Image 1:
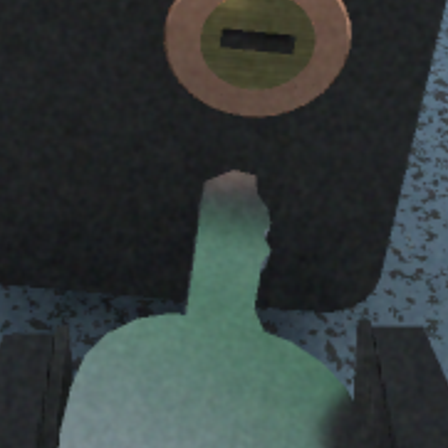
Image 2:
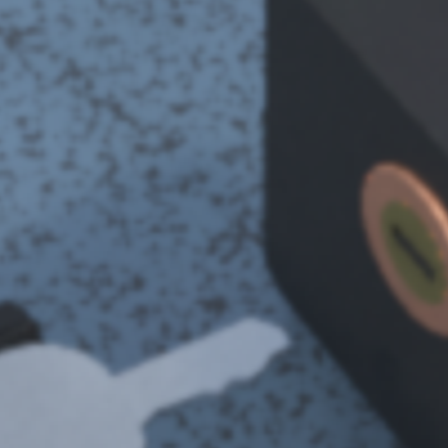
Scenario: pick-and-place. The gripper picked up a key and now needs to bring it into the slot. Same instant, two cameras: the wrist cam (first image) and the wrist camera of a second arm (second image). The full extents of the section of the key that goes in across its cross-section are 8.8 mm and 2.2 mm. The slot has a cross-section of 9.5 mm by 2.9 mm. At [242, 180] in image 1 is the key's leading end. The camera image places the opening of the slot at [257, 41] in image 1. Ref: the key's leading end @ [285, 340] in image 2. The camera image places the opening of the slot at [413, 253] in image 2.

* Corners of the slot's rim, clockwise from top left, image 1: [222, 27], [296, 35], [292, 54], [219, 47]
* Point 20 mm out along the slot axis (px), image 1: [266, 138]
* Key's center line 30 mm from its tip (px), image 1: [221, 398]
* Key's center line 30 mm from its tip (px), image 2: [76, 431]
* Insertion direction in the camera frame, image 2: [0.83, -0.48, 0.27]
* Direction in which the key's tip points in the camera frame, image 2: [0.88, -0.42, 0.21]
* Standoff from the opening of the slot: 19 mm
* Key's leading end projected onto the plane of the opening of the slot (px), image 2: [401, 278]
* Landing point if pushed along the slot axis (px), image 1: [237, 85]
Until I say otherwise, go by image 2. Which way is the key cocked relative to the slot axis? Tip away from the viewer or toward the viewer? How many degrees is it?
Toward, 4°
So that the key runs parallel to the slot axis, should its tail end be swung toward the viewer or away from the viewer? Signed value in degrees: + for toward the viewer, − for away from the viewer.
4
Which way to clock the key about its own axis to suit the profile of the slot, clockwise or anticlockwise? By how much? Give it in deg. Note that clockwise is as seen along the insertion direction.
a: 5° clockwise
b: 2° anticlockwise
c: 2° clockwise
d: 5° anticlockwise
d
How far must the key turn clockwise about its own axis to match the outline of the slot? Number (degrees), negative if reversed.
-5
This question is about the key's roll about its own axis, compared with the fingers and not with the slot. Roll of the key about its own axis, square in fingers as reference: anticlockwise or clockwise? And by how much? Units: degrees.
Clockwise, 13°
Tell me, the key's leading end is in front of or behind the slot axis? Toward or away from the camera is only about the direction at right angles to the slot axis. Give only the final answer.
Behind
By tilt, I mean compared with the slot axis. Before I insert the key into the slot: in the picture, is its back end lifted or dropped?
Lifted
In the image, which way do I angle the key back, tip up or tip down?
Tip up
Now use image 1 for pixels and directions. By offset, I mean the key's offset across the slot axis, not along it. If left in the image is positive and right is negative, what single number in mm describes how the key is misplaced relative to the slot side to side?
+3 mm
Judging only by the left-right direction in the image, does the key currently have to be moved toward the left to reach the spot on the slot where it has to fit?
No
